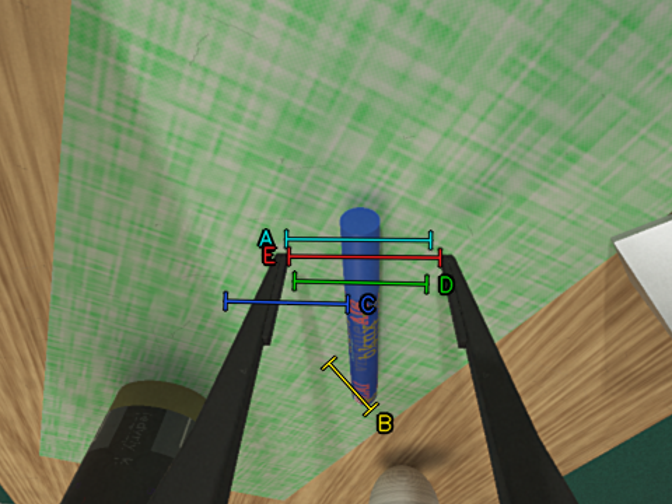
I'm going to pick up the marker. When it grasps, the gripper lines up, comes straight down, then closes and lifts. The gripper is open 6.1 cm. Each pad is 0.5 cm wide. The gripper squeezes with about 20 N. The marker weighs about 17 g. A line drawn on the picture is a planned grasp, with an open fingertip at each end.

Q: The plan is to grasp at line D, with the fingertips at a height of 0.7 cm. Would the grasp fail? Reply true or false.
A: false
